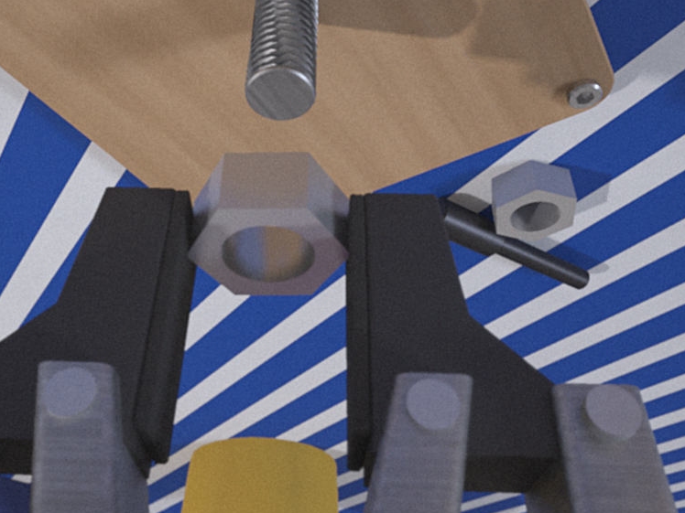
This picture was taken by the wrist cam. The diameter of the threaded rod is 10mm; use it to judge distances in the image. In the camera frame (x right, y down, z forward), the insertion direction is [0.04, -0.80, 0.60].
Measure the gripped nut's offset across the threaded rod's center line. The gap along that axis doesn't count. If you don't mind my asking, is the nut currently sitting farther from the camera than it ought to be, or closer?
closer

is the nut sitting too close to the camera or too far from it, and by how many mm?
too close to the camera, 1.0 mm

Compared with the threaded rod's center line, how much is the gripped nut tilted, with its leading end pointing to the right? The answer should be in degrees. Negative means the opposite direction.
-1

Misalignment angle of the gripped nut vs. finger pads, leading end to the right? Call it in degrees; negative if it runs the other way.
-1

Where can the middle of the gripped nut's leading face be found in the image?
(271,198)

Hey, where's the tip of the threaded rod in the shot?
(279,96)

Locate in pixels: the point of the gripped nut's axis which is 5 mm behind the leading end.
(269,231)

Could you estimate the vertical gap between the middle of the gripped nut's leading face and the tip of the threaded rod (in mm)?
18.9

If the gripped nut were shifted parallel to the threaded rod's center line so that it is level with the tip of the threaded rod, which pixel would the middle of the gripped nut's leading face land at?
(279,91)

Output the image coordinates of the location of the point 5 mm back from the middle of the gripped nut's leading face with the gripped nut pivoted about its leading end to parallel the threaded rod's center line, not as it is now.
(268,232)
